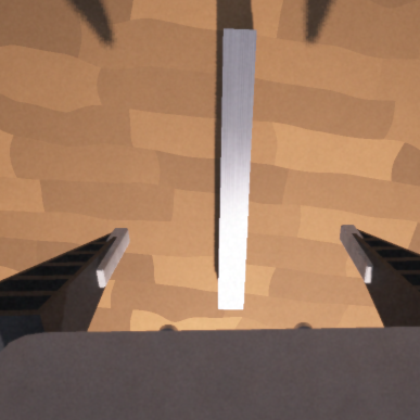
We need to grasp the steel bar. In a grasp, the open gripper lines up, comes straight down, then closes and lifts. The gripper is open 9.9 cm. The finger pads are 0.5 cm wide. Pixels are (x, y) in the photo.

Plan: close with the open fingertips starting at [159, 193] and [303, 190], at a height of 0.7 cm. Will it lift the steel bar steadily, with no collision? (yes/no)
yes
